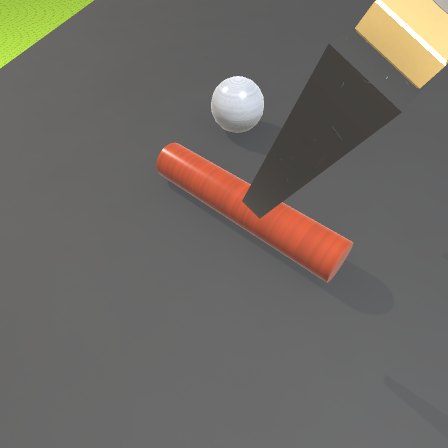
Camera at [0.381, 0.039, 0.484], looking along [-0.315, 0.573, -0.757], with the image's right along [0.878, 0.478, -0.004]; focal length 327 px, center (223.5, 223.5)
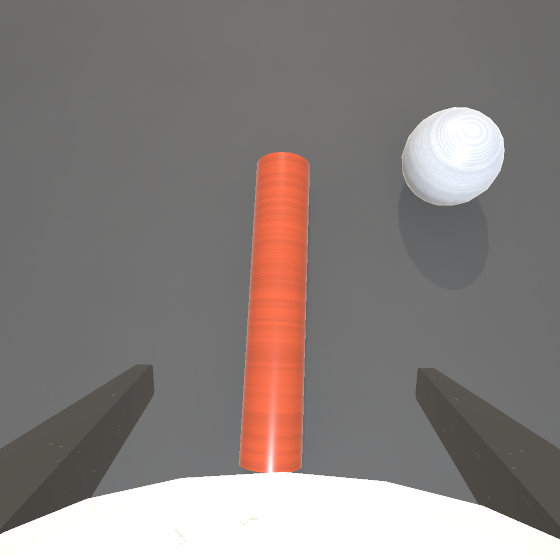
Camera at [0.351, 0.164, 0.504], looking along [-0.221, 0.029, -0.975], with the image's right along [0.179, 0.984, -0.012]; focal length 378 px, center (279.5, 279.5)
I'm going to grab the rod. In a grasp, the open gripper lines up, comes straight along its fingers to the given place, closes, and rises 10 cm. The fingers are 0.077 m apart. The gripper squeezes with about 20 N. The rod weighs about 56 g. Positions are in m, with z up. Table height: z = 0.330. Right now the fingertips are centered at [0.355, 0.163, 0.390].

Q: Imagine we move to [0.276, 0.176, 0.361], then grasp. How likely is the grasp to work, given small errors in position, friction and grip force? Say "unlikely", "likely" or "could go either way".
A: unlikely

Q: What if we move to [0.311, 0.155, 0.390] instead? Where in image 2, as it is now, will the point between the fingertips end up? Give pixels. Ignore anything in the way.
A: [233, 244]

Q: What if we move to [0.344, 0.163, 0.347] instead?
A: [279, 349]

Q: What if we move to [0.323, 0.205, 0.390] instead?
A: [396, 252]

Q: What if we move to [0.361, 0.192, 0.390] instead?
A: [383, 381]
